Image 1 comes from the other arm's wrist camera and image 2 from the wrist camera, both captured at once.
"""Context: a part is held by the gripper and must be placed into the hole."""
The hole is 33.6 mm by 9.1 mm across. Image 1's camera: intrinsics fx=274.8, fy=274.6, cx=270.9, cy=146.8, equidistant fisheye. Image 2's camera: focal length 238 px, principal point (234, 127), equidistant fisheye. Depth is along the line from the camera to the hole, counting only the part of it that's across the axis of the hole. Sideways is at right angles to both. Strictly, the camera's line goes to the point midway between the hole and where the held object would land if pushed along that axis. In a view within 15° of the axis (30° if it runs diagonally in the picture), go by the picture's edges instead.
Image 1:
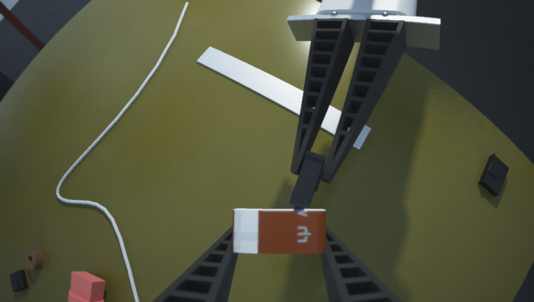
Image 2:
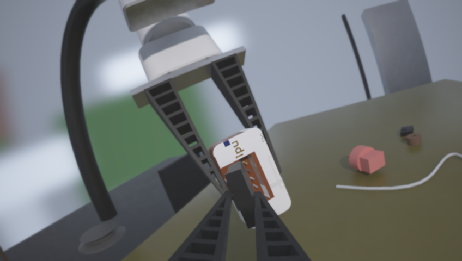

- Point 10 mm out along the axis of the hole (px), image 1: (279, 191)

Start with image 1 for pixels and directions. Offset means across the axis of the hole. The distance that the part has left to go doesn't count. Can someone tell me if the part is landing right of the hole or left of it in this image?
It's landing right of it.
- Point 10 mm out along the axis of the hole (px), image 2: (260, 182)

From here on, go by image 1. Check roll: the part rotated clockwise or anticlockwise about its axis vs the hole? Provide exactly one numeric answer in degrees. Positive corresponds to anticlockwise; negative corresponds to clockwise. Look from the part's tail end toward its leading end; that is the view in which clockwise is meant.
-2
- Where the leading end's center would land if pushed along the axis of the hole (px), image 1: (297, 212)
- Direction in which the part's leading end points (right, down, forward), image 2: [0.04, -0.08, 1.00]
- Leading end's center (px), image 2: (244, 186)
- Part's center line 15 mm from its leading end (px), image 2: (244, 195)

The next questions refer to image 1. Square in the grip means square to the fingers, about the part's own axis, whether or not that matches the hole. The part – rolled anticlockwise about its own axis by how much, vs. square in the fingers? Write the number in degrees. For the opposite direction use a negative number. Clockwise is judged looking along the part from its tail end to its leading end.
23
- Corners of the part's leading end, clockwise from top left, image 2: (228, 165), (241, 160), (260, 206), (247, 210)

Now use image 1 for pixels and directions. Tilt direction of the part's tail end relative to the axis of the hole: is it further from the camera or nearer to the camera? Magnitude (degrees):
1 degree nearer

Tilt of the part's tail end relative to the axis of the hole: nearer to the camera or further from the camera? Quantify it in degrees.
1 degree nearer
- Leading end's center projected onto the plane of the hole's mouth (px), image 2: (243, 185)
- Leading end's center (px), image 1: (297, 208)

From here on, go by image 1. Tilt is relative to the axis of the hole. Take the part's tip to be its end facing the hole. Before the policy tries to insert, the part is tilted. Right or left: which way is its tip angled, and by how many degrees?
Left, 19 degrees

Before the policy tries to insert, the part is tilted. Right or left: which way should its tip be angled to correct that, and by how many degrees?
Right, 19 degrees
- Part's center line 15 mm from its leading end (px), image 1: (308, 178)
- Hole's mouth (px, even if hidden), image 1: (279, 212)
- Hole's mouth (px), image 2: (254, 179)
